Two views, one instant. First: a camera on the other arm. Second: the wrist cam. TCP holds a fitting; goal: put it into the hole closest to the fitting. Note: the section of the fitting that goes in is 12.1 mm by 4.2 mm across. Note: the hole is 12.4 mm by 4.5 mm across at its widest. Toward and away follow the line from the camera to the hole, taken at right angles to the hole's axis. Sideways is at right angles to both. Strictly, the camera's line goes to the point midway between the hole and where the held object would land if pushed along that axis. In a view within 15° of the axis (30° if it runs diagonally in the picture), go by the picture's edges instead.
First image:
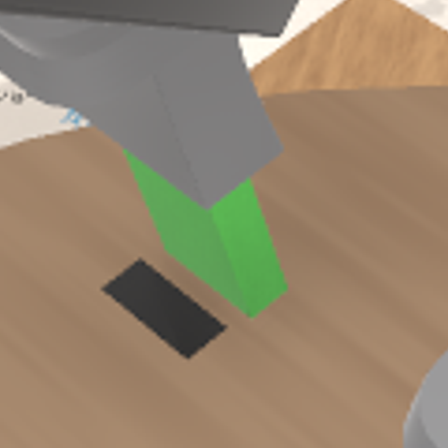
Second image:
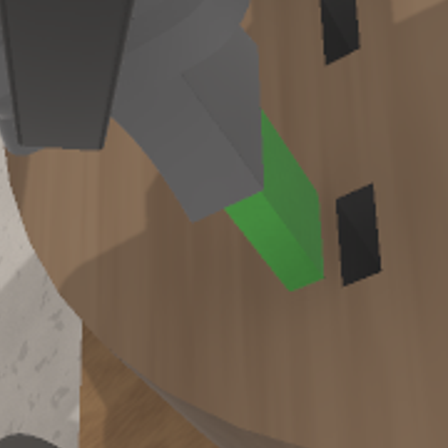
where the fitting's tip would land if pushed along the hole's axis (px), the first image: (227, 273)
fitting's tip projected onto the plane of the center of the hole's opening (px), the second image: (306, 245)
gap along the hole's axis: 0.2 mm
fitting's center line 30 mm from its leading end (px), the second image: (167, 53)
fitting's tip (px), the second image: (305, 244)
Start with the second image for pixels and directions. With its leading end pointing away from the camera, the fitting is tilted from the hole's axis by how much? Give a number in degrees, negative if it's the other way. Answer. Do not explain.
-0.2
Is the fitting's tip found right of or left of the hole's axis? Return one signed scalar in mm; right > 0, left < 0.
-5.2
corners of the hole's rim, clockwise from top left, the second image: (335, 199), (373, 182), (381, 271), (342, 287)
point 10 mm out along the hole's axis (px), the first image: (130, 233)
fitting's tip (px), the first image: (227, 272)
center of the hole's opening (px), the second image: (357, 234)
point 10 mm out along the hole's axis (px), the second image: (319, 177)
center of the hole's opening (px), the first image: (163, 307)
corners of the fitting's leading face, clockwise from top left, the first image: (169, 254), (203, 227), (286, 291), (251, 319)
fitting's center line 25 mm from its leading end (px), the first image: (148, 69)
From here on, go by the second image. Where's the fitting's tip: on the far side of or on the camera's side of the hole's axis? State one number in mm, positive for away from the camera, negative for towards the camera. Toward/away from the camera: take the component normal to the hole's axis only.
3.8
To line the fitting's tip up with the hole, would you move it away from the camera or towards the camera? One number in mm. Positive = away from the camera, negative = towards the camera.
-3.8
